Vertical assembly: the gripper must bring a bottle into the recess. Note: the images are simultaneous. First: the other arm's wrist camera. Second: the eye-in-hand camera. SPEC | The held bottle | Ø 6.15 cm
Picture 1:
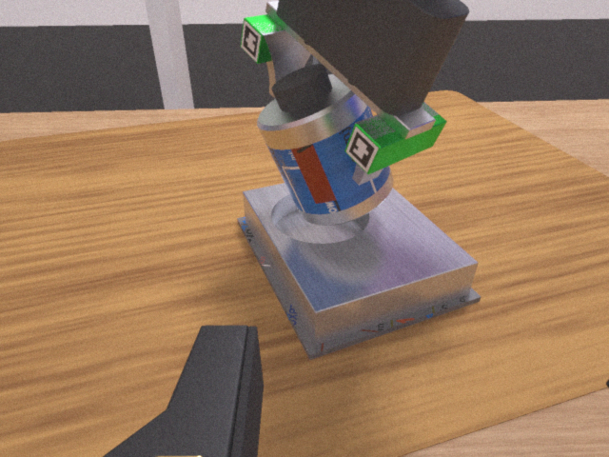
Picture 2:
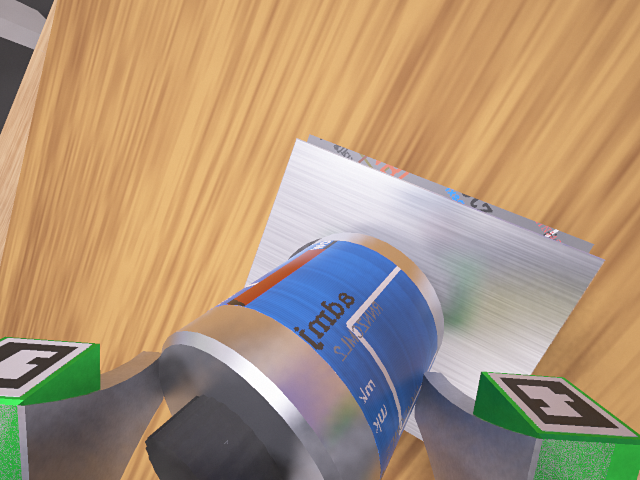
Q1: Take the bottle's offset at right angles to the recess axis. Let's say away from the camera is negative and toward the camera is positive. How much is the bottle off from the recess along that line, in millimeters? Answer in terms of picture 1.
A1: +4 mm
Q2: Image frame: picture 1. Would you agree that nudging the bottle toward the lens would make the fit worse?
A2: Yes
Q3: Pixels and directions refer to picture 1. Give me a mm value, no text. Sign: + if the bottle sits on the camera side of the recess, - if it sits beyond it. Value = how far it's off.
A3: 4
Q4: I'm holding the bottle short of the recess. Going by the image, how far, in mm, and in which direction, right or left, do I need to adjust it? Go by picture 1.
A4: 16 mm, left
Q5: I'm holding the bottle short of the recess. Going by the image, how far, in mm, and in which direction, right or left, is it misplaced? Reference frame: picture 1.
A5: 16 mm, right
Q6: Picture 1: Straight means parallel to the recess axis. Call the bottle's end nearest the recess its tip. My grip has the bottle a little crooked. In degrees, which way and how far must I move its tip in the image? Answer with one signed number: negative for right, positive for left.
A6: 22°
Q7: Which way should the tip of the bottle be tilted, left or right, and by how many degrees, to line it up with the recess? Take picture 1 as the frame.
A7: Left, 22 degrees
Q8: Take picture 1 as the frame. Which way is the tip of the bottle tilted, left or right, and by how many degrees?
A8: Right, 22 degrees
